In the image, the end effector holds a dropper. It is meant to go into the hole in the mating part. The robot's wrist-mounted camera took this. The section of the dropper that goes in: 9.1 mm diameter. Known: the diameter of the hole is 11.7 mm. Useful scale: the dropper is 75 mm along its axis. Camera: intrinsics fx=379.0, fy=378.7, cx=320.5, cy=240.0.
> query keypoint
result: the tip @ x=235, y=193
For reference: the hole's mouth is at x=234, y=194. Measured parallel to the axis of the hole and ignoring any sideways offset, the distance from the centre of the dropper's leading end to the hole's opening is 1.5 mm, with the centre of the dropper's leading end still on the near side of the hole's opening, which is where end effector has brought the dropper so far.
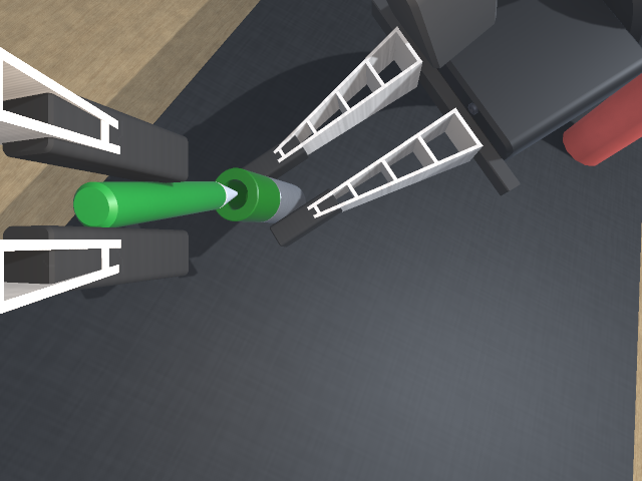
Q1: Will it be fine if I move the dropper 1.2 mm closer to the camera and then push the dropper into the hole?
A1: Not yet. That move goes the wrong way. Swing the dropper's rear end 5° up in the image and 10° farther from the camera, pivoting on its tip. Move the dropper 1.2 mm farther from the camera. Then slide it straight in.
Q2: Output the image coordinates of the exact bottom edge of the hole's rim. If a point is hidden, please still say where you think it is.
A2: x=231, y=209
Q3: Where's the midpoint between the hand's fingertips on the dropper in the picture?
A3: x=169, y=206
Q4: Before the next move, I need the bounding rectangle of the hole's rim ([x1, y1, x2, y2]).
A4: [220, 179, 247, 209]
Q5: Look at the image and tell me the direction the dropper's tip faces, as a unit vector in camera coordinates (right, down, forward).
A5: [0.13, -0.15, 0.98]
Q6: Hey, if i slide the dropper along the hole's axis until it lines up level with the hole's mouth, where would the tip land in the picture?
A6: x=237, y=193
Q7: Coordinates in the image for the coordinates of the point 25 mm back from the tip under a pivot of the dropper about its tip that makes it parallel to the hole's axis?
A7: x=194, y=186
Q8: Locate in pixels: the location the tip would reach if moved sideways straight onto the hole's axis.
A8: x=232, y=194
